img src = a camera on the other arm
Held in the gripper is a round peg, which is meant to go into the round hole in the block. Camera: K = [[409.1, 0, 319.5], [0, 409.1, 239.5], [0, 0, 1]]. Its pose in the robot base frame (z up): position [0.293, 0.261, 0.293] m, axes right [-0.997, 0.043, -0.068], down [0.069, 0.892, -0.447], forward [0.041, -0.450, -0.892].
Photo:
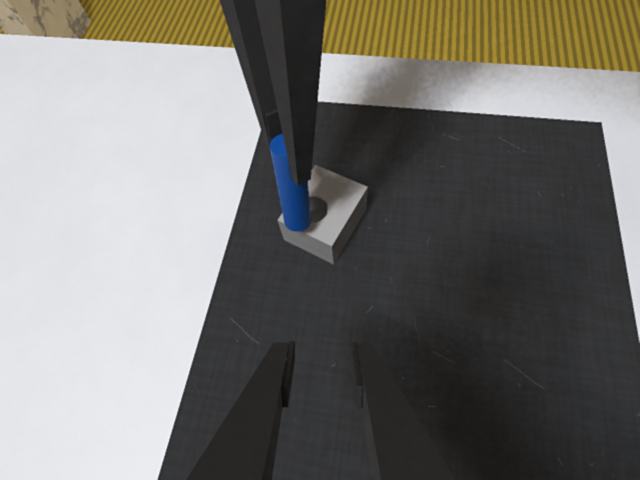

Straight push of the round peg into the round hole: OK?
Not yet. Swing the round peg's top 3 deg left and 9 deg to the near side, pivoting on its tip. Shift the round peg 12 mm right and 14 mm to the far side. Then guide it straight in.
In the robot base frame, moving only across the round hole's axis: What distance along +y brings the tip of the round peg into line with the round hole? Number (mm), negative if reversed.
-16
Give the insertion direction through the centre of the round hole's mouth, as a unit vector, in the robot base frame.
[0.00, 0.00, -1.00]
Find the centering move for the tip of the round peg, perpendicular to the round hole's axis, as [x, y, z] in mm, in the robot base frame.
[-9.6, -15.9, 0.0]
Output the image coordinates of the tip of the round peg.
(297, 220)
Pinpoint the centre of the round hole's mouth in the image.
(312, 209)
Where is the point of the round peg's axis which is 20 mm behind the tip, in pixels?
(295, 200)
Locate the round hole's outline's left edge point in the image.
(298, 211)
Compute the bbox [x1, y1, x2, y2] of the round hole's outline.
[298, 196, 327, 222]
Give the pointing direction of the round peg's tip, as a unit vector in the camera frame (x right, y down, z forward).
[0.05, 0.58, 0.81]
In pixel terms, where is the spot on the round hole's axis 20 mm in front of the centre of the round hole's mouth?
(310, 193)
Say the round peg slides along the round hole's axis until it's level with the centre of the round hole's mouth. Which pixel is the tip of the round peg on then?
(300, 229)
